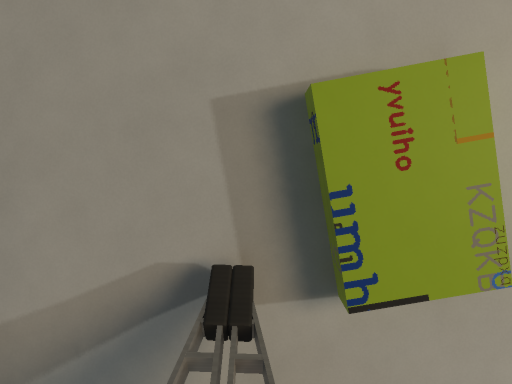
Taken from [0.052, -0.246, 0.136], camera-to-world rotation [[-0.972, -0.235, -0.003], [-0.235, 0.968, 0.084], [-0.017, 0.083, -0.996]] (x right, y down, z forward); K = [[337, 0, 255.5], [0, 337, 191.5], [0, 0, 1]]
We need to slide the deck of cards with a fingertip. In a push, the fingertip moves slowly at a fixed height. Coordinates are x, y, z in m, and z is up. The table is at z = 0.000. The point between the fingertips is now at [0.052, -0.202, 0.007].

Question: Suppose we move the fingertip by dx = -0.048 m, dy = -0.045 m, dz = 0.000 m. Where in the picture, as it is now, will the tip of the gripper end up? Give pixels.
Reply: [382, 190]

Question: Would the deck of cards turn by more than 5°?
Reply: No

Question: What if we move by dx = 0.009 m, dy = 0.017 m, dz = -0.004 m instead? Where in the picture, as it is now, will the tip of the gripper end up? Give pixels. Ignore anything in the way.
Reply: [202, 305]

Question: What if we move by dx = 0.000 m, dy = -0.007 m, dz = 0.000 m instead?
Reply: [237, 257]

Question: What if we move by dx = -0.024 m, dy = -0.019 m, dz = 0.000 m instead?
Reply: [304, 243]

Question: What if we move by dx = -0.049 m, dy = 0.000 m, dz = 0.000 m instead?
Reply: [353, 302]
